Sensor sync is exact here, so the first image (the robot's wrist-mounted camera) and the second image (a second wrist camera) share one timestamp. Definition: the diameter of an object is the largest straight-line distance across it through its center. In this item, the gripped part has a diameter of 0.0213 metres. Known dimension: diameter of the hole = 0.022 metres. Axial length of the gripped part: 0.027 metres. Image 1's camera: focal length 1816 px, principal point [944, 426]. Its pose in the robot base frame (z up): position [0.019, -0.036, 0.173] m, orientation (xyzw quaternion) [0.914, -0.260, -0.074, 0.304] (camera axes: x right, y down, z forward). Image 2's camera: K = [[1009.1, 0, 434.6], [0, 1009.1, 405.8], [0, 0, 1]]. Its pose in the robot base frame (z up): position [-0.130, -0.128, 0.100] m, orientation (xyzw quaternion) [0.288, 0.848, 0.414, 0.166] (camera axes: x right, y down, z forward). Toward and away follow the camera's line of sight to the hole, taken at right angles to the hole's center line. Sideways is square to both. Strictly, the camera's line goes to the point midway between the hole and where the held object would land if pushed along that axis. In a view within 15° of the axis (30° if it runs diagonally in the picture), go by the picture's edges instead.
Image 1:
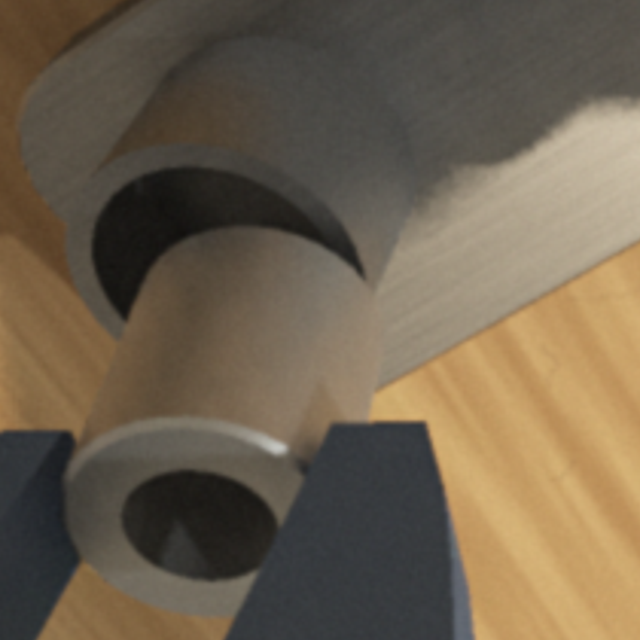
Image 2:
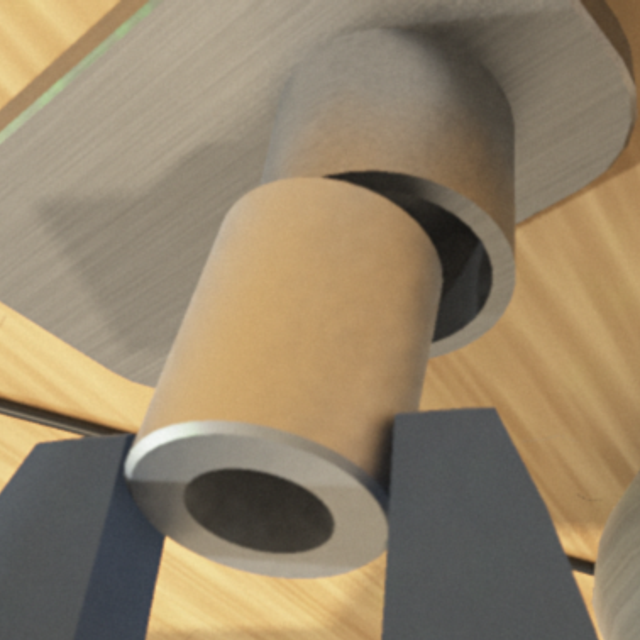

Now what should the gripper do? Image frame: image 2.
Tilt the gripped part's back end 5.5° right, pivoting on its leading end. Shift the gripped part 0.49 cm right and 0.28 cm to the far side. Then slide it straight in.
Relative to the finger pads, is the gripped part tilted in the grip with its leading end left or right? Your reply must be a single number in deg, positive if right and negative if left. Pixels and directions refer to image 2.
6.1
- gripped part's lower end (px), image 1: [263, 326]
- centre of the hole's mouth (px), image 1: [217, 273]
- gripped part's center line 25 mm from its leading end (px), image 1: [207, 507]
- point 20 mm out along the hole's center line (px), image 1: [144, 402]
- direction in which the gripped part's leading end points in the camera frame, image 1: [-0.11, -0.62, 0.77]
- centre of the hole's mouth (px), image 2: [380, 276]
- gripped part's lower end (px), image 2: [330, 268]
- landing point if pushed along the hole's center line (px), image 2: [332, 249]
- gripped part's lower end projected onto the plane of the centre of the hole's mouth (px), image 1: [271, 310]
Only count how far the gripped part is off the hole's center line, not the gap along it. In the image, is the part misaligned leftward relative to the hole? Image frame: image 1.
No
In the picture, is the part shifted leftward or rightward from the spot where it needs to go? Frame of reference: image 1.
It's shifted rightward.
